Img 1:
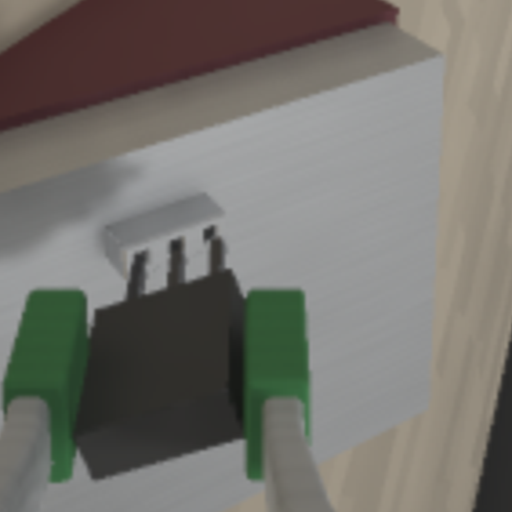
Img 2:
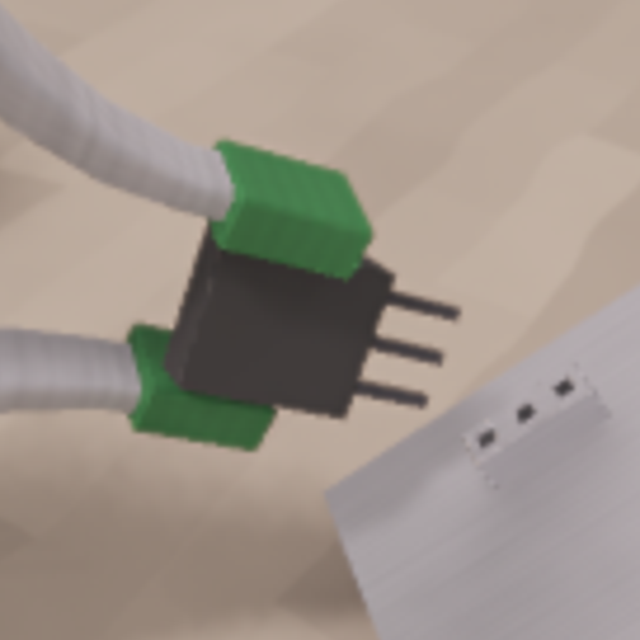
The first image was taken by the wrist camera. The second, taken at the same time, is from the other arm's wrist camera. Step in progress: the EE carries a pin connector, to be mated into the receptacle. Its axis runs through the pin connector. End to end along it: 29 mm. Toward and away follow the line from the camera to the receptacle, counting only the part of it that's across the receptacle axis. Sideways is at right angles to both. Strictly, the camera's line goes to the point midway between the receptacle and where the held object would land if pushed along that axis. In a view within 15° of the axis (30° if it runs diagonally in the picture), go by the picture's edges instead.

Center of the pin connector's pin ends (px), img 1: [178, 255]
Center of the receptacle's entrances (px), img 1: [176, 246]
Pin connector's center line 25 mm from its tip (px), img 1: [162, 406]
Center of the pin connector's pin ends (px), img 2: [440, 357]
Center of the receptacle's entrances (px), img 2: [524, 411]
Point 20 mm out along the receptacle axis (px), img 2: [439, 304]
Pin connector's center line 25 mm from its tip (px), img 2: [230, 309]
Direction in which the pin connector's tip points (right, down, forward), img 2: [0.82, 0.14, 0.56]
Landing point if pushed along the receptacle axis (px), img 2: [475, 400]
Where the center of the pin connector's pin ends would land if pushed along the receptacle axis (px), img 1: [146, 219]
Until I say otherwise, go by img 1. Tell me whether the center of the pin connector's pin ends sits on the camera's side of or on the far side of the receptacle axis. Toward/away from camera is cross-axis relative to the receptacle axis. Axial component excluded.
Camera's side
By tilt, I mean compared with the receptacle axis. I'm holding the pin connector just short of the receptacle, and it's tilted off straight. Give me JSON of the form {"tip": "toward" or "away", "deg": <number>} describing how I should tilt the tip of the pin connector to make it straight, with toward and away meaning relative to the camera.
{"tip": "toward", "deg": 19}
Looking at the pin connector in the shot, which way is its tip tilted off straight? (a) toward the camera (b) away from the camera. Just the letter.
b
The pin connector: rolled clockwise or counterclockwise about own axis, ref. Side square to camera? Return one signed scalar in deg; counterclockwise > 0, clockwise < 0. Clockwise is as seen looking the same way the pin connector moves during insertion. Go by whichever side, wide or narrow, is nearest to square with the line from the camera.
26
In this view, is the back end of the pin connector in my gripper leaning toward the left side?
Yes
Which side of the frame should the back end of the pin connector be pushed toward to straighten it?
Right
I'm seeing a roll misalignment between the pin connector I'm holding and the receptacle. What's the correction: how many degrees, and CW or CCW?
19° CW
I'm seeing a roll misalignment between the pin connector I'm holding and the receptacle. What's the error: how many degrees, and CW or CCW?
19° CCW
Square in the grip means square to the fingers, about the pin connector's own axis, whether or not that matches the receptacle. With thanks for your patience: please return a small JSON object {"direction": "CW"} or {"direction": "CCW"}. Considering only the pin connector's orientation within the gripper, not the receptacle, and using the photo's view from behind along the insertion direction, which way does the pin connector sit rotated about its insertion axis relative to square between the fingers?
{"direction": "CCW"}
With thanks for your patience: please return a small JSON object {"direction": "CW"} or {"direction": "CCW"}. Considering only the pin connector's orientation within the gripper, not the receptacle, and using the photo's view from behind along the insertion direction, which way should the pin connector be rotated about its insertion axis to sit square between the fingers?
{"direction": "CW"}
